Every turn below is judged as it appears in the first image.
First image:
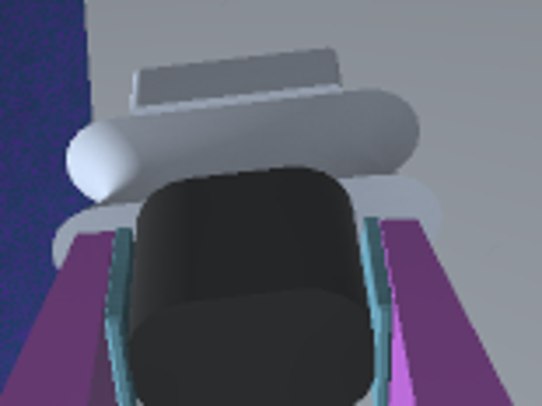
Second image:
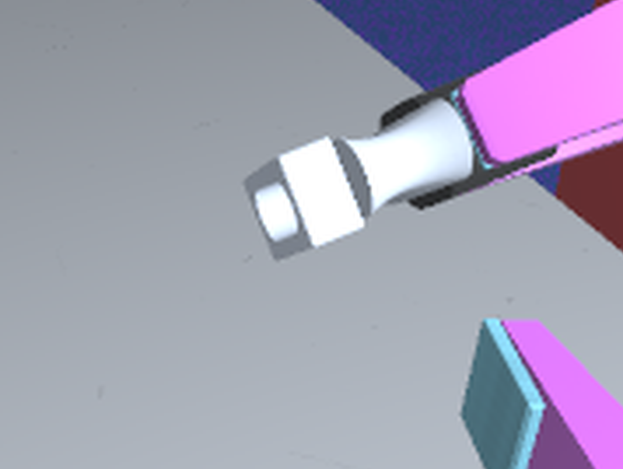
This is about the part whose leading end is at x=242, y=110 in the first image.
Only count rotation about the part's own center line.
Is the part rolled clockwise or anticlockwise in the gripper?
anticlockwise
